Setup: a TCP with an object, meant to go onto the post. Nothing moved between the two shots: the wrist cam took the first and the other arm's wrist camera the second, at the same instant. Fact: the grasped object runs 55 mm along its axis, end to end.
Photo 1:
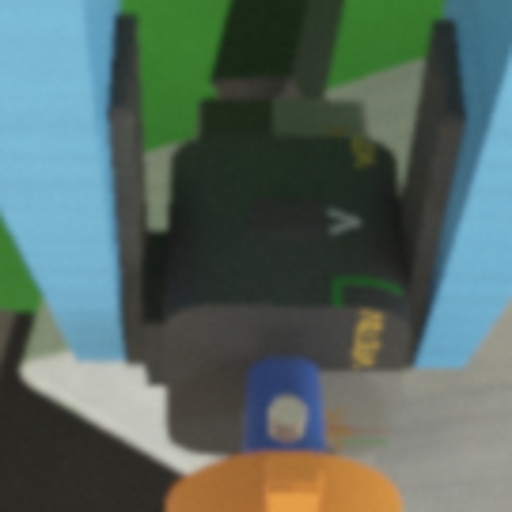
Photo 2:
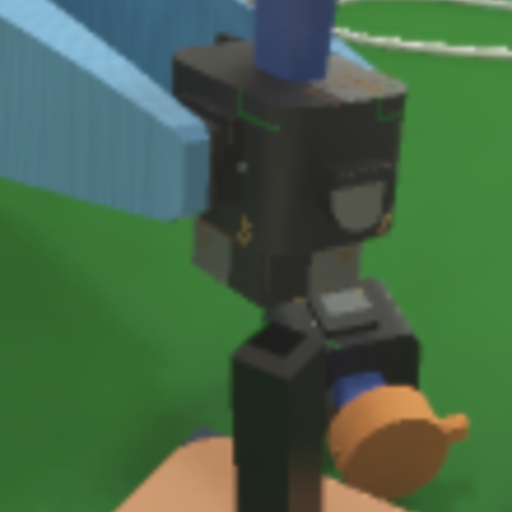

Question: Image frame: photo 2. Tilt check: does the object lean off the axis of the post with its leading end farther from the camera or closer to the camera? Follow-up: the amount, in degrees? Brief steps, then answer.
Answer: Leading end at (275, 273)
30 mm back along its center line: (289, 79)
If it were straight, that would be at (273, 97)
The difference has a component of 23.8 px farther from the camera
At about 3.63 px/mm, that's 23.8 / 3.63 = 6.6 mm
Its rear end leans asin(6.6 / 30) = 13° that way, so its leading end points closer to the camera
=> closer, 13°
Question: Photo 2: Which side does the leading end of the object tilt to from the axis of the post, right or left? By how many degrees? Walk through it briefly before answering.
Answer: Leading end at (275, 273)
30 mm back along its center line: (289, 79)
If it were straight, that would be at (273, 97)
The difference has a component of 16.5 px right
At about 7.25 px/mm, that's 16.5 / 7.25 = 2.3 mm
Its rear end leans asin(2.3 / 30) = 4° that way, so its leading end points left
=> left, 4°
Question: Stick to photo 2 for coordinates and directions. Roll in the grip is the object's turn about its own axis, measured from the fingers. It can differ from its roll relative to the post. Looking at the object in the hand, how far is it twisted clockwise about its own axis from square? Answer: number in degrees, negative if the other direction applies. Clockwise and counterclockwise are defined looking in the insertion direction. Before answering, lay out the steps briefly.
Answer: Across its leading end, its midline runs from (224, 286) to (324, 262)
Square in the fingers, that would run from (224, 286) to (324, 262)
So it's rolled about 0°
=> 0
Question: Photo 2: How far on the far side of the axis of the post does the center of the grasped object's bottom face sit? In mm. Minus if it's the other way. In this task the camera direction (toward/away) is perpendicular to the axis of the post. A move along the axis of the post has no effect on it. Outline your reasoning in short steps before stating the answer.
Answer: Photo 2: leading end at (275, 273), post at (277, 339)
Photo 1: leading end at (278, 152), post at (261, 118)
Let g be the gap along the axis, d the offset away from photo 2's camera, and s the offset to the right in photo 2
s ≈ -0.2 mm
In photo 2 it looks 9.8 mm out along the axis: 0.77 g + 0.63 d = 9.8
In photo 1 it looks 3.3 mm out along the axis: 0.83 g - 0.48 d + 0.28 s = 3.3
Solving: g = 7.6 mm, d = 6.2 mm
=> 6.2
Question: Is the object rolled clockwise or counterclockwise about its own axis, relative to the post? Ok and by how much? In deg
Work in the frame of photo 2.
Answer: clockwise, 21°
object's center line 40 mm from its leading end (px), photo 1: (283, 464)
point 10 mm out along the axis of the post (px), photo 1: (244, 188)
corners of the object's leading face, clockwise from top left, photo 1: (196, 95), (368, 98), (353, 205), (197, 202)
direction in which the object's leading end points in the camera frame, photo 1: [0.01, -0.82, 0.58]
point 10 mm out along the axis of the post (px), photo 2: (277, 286)
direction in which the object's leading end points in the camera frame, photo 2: [-0.11, 0.88, 0.46]
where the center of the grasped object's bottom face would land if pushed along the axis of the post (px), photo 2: (275, 313)
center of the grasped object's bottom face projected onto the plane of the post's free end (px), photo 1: (291, 98)
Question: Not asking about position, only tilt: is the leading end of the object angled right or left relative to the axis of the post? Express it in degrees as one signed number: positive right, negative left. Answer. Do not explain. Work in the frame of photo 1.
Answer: -10
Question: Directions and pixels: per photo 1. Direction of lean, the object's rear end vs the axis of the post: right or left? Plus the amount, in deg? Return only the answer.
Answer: right, 10°
